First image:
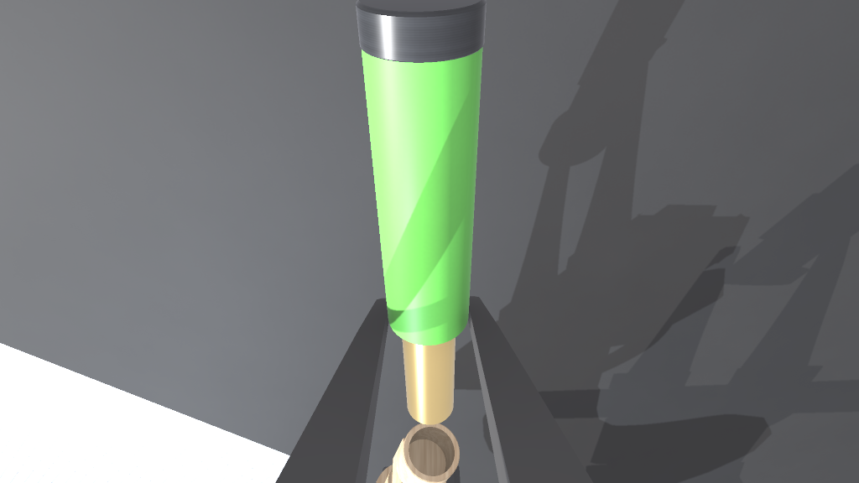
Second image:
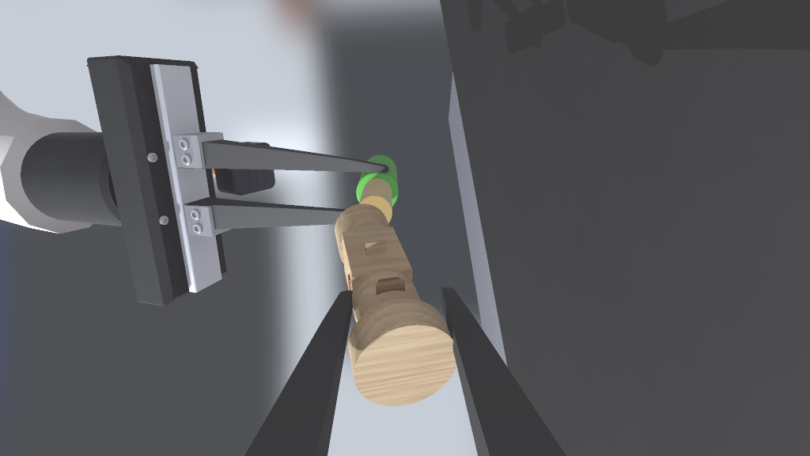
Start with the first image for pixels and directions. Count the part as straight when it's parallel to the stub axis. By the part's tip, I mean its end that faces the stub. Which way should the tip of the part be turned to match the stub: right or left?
Left

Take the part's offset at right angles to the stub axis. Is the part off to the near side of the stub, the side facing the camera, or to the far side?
near

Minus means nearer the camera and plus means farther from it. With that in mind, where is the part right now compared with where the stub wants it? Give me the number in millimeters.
-4 mm

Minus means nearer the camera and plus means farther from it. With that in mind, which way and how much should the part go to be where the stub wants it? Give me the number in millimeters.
+4 mm

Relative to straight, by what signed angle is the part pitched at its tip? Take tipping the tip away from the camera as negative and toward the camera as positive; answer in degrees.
+12°

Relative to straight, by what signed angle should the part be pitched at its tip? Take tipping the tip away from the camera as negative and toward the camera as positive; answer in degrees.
-12°

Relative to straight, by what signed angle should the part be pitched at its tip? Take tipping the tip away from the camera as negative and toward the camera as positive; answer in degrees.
-12°
